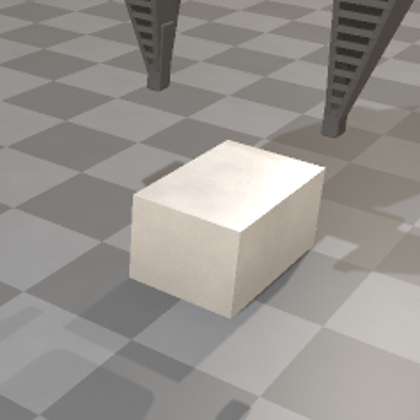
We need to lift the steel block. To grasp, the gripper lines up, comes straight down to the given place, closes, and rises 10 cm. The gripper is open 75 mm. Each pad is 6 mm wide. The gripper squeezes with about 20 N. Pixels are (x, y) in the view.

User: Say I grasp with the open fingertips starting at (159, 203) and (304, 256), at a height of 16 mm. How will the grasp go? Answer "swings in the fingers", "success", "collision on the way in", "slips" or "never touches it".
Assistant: success
